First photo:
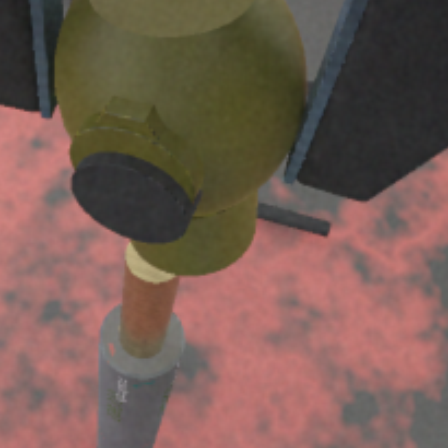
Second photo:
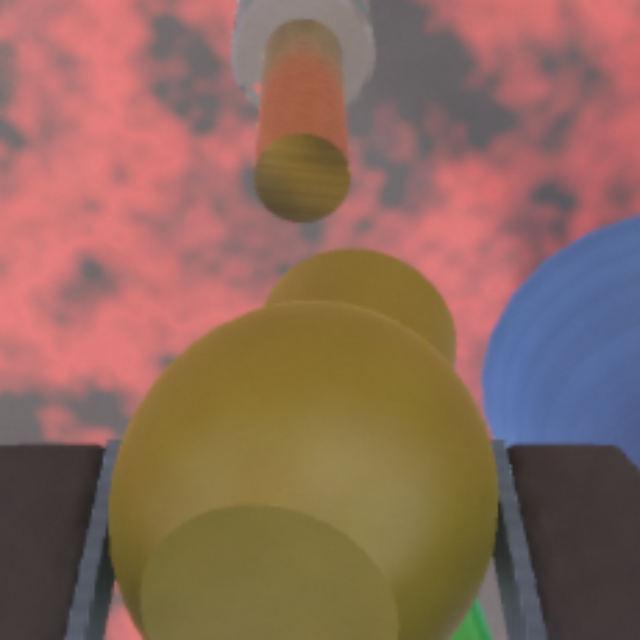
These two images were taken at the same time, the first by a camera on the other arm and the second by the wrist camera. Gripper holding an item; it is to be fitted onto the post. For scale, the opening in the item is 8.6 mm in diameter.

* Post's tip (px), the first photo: (155, 255)
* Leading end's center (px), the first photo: (191, 222)
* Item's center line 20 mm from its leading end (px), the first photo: (182, 98)
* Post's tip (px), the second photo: (302, 178)
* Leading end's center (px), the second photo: (357, 340)
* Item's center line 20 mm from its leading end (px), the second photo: (311, 481)
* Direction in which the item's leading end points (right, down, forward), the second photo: [0.17, -0.43, 0.89]
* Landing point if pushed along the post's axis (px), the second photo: (350, 226)
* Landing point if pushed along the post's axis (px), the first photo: (175, 292)
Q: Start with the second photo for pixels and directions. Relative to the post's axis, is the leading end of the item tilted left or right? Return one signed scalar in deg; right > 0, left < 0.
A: 9
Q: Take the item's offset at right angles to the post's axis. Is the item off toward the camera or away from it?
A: away
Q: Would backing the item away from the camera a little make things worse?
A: Yes
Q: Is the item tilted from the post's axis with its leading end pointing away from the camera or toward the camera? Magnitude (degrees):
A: Away, 5 degrees
